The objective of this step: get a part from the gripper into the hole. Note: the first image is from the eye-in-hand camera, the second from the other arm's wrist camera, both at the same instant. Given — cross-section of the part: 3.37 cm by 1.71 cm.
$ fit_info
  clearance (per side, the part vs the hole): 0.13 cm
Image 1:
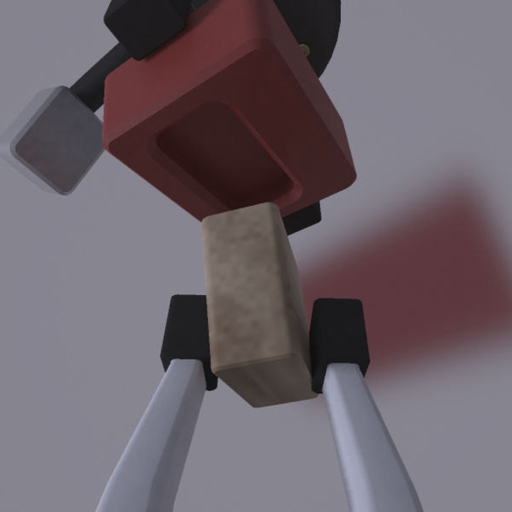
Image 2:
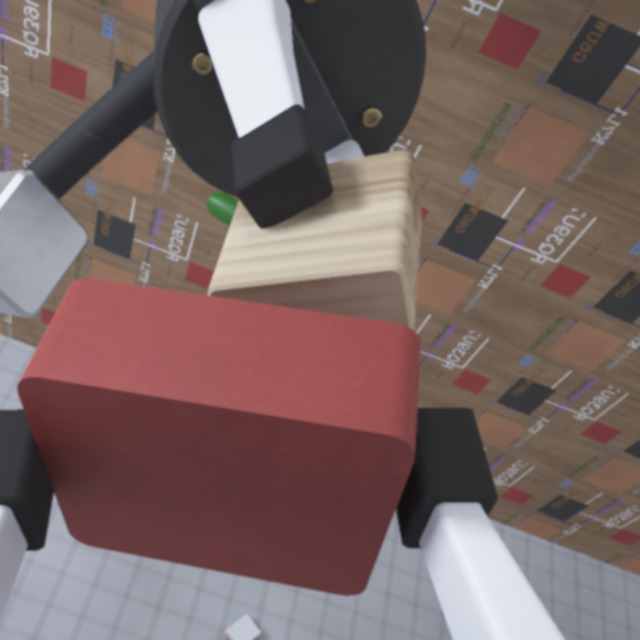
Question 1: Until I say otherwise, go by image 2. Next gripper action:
Turn the part 18° counterclockwise, as seen from its rear end. Shift the part 9 mm left and 2 mm away from the camera. Then slide it straight in.
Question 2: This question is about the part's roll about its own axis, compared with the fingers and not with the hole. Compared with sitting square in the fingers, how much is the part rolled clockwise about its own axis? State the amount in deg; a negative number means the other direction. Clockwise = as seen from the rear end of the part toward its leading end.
-13
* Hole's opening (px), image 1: [231, 172]
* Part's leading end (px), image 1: [255, 248]
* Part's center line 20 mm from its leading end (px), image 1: [264, 323]
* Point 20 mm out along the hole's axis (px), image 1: [238, 240]
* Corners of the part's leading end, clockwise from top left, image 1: [201, 217], [273, 200], [297, 273], [241, 284]
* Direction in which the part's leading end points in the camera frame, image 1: [-0.11, -0.90, 0.43]
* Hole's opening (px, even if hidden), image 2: [239, 386]
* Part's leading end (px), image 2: [309, 317]
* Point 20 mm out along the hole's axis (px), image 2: [261, 303]
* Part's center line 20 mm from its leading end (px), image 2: [323, 246]
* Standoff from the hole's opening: 17 mm
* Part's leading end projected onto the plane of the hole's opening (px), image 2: [294, 392]
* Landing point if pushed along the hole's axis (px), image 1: [248, 192]
